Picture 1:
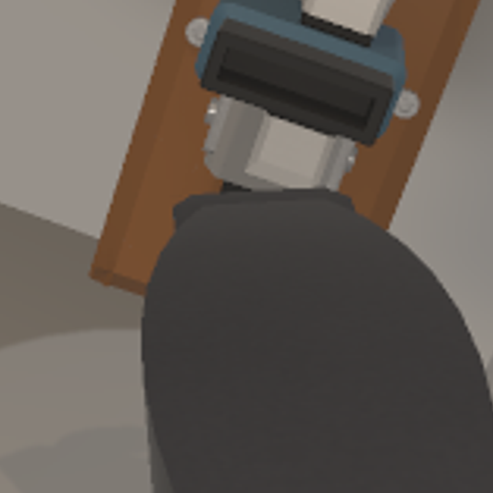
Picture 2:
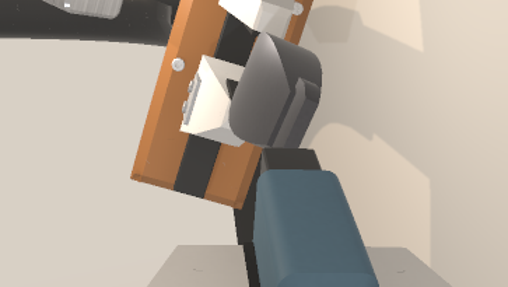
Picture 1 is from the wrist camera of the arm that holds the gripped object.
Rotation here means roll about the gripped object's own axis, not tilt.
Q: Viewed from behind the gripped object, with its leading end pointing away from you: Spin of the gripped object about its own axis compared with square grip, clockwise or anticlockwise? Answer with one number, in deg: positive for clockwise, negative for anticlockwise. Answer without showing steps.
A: -5

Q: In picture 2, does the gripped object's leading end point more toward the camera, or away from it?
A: Toward
